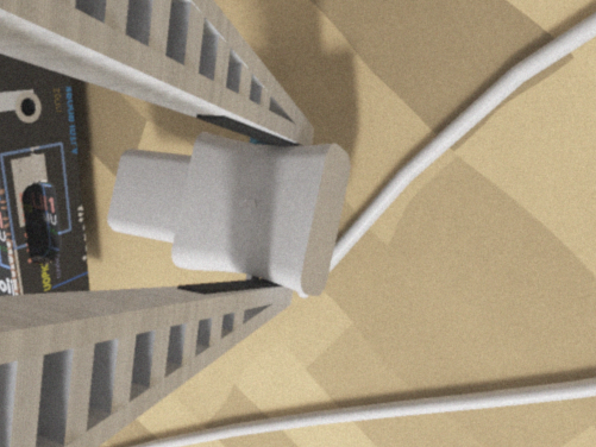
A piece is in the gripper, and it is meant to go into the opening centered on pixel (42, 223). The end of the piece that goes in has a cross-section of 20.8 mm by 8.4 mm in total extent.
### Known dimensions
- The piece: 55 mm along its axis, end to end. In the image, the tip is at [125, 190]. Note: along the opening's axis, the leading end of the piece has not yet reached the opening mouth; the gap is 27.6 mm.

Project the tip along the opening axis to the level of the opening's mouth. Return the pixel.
[46, 173]
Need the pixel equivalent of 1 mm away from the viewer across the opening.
2.9
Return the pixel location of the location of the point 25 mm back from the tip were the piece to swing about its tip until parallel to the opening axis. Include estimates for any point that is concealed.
[207, 208]
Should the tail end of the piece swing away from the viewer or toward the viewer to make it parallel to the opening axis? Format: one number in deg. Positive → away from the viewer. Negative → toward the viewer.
1
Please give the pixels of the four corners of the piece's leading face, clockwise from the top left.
[122, 147], [143, 156], [127, 231], [105, 226]
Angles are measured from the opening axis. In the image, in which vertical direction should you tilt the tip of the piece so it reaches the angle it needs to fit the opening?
Up
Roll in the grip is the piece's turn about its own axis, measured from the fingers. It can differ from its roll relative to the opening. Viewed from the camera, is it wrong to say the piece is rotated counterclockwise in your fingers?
Yes
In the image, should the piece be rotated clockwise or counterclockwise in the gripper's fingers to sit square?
counterclockwise
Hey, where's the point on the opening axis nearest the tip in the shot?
[119, 244]
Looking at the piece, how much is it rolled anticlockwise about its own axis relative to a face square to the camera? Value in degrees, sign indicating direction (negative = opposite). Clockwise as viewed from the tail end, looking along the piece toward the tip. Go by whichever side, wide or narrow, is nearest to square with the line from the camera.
-7
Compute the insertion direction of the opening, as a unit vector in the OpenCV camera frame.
[-0.88, -0.23, 0.41]
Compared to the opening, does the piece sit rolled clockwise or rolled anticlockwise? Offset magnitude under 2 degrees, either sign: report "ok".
clockwise
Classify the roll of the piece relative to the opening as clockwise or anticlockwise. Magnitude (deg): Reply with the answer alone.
26 degrees clockwise
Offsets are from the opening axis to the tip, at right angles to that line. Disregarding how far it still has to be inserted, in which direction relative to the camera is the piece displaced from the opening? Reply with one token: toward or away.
toward
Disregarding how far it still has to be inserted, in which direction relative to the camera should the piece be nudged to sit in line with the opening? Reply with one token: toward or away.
away
